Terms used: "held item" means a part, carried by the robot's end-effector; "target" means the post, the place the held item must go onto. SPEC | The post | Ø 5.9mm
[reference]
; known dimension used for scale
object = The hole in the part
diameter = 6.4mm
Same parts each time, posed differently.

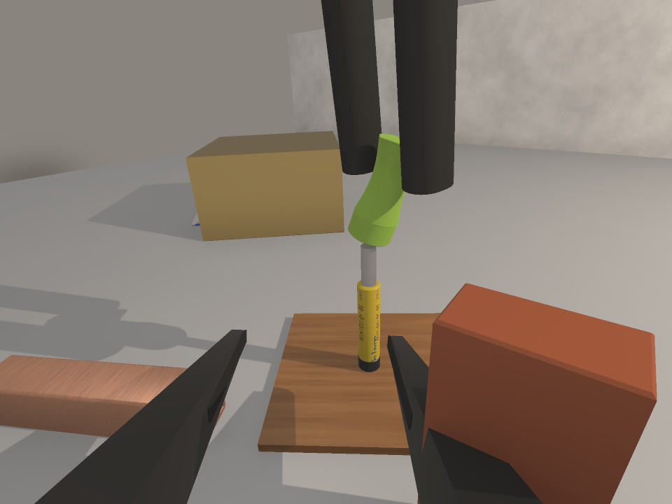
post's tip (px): [368, 245]
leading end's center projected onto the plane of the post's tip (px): [368, 245]
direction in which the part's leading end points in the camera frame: [-0.28, 0.83, 0.49]

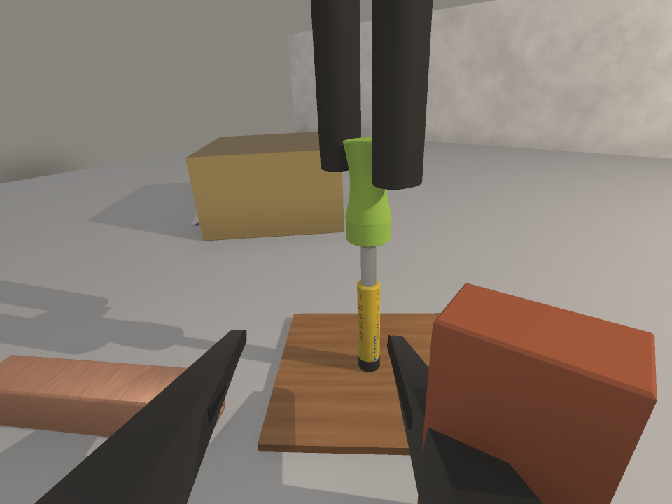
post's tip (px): [368, 245]
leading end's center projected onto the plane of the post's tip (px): [368, 245]
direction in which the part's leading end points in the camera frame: [0.04, 0.90, 0.43]

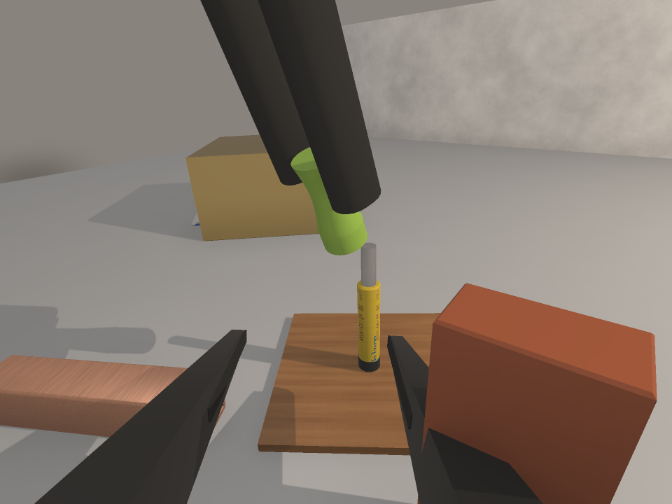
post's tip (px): [368, 245]
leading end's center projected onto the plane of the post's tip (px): [346, 247]
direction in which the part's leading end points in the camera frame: [0.28, 0.72, 0.63]

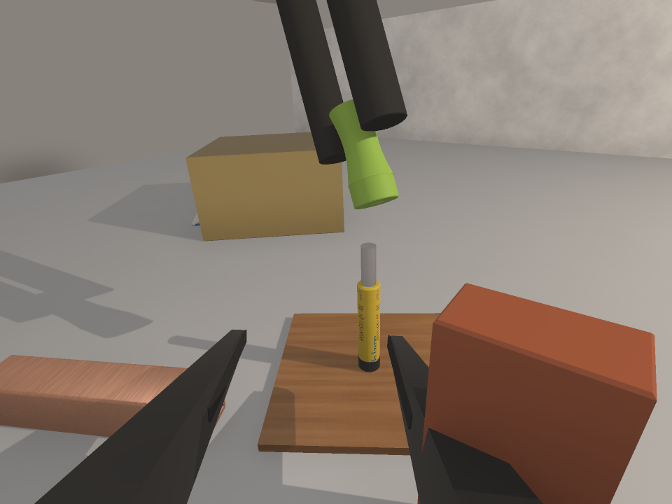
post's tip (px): [368, 245]
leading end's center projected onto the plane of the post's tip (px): [376, 244]
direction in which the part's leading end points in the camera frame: [0.26, 0.97, -0.01]

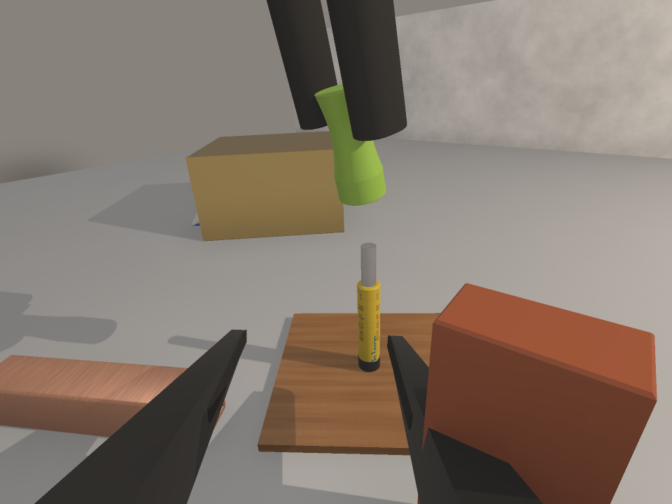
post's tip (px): [368, 245]
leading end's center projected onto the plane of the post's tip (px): [363, 247]
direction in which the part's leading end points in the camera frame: [0.22, 0.82, 0.53]

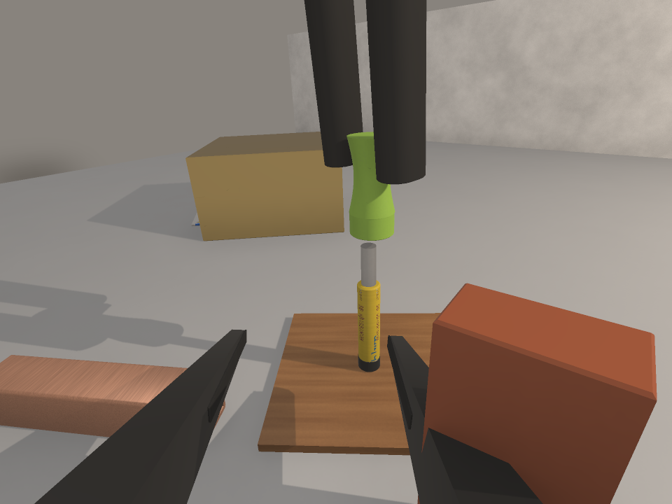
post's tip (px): [368, 245]
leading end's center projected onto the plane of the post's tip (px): [371, 243]
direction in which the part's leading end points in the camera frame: [0.04, 0.90, 0.43]

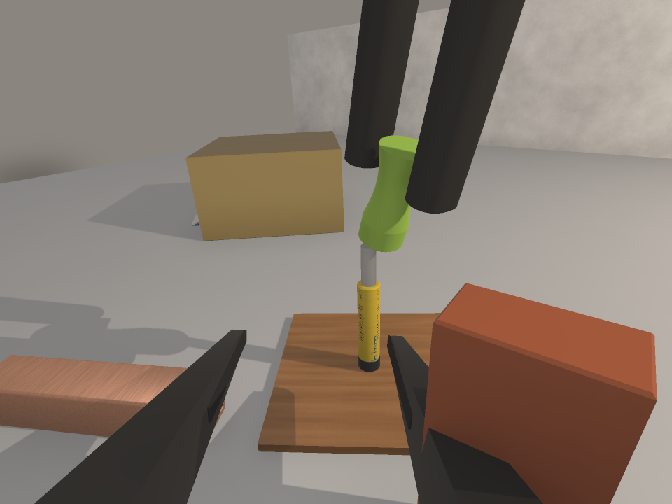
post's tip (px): [368, 245]
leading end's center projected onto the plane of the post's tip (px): [380, 248]
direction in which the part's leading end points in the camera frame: [-0.14, 0.75, 0.65]

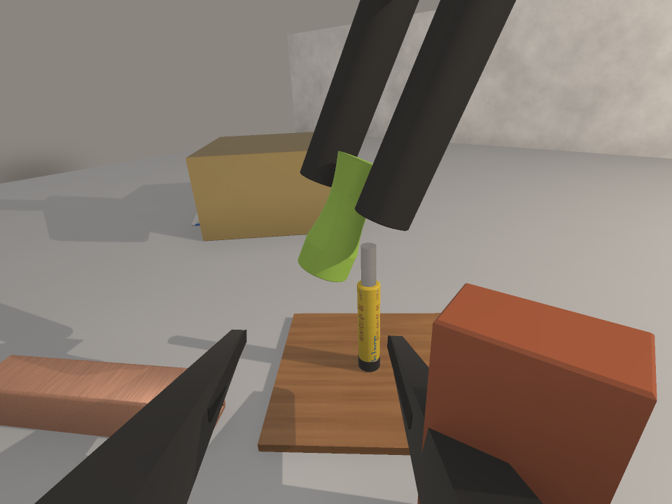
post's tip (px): [368, 245]
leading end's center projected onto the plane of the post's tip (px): [323, 278]
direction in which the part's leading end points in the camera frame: [-0.36, 0.88, 0.30]
